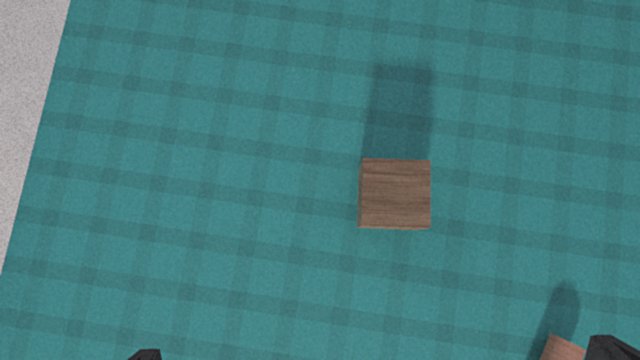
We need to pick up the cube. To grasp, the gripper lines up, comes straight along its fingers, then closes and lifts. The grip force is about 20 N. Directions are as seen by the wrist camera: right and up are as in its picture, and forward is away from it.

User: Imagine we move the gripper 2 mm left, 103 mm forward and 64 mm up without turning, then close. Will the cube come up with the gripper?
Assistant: No.
